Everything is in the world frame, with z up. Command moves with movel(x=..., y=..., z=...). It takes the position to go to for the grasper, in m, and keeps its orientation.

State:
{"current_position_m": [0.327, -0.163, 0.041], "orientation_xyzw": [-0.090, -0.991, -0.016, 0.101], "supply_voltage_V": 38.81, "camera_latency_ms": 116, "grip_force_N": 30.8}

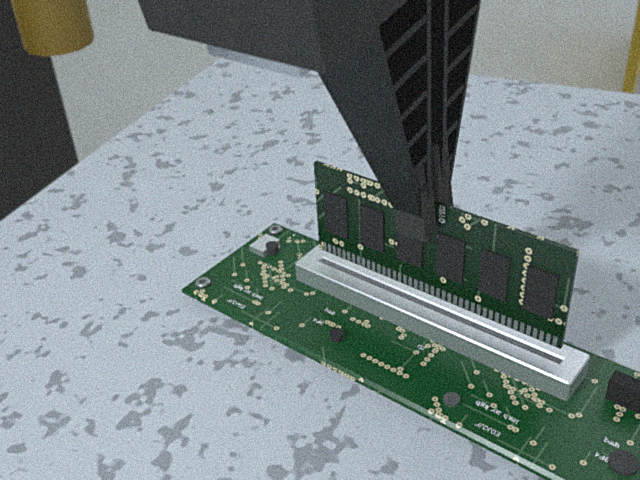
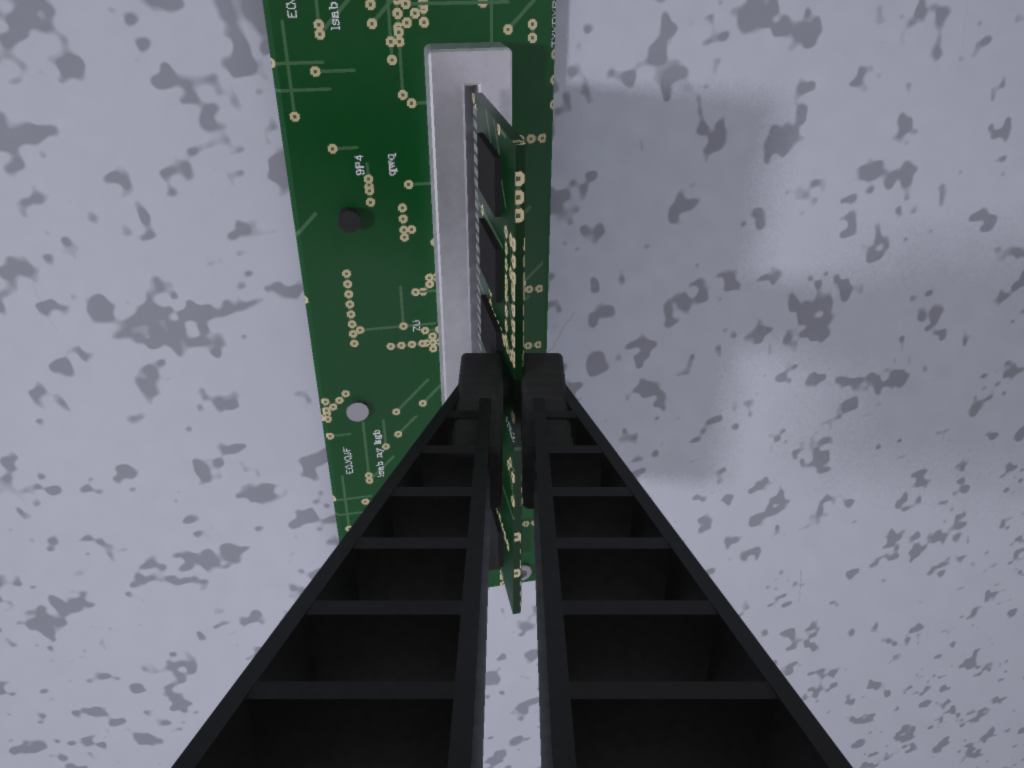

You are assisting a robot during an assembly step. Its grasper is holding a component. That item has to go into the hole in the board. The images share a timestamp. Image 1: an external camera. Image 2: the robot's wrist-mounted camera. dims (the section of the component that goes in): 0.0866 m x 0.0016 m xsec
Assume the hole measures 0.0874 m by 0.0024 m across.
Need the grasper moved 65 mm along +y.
movel(x=0.327, y=-0.098, z=0.041)
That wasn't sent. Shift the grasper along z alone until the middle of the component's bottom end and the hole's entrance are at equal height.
movel(x=0.327, y=-0.163, z=0.037)
